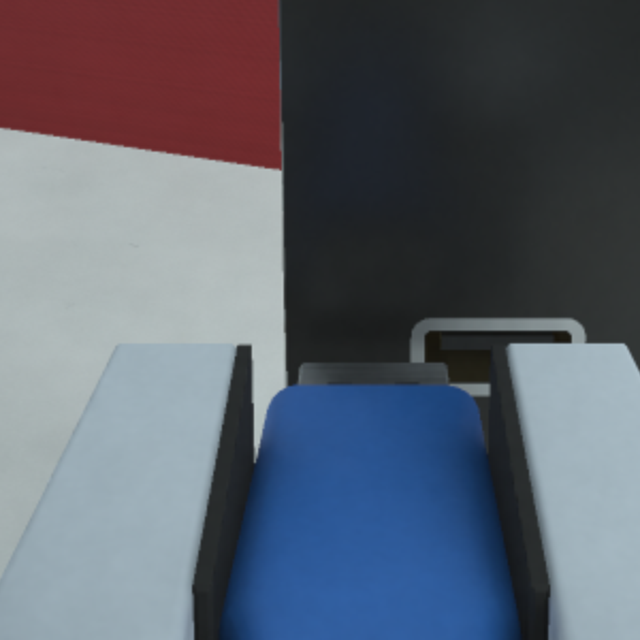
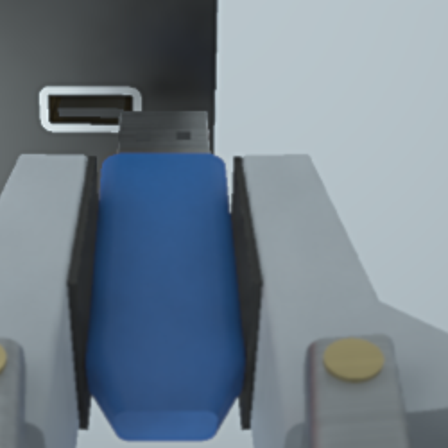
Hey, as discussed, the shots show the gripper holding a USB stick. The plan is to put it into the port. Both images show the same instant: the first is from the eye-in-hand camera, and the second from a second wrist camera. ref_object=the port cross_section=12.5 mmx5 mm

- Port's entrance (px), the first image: (497, 356)
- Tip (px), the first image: (373, 388)
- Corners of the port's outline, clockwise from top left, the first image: (424, 330), (571, 330), (569, 383), (424, 383)
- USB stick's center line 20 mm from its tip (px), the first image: (372, 493)
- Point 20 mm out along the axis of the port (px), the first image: (522, 499)
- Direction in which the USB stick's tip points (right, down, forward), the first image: [0.01, -0.07, 1.00]
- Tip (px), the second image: (163, 123)
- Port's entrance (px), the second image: (90, 109)
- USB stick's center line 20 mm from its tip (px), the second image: (164, 223)
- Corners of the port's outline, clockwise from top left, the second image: (47, 93), (133, 94), (133, 125), (48, 124)
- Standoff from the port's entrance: 4.7 mm
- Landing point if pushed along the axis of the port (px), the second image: (163, 108)
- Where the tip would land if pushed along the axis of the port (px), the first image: (373, 359)

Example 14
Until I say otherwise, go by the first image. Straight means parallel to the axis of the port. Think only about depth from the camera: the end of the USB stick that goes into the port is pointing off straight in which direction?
Away from the camera

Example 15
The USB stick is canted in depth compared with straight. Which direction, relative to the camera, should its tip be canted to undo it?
Toward the camera

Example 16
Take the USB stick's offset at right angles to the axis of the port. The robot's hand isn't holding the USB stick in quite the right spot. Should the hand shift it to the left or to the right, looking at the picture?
It should shift it to the right.

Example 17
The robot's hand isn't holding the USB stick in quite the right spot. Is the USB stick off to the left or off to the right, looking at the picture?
It's off to the left.

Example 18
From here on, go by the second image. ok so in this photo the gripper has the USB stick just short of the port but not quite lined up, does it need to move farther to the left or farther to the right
farther to the left

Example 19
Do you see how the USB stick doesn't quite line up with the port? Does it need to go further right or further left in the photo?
It needs to go further left.
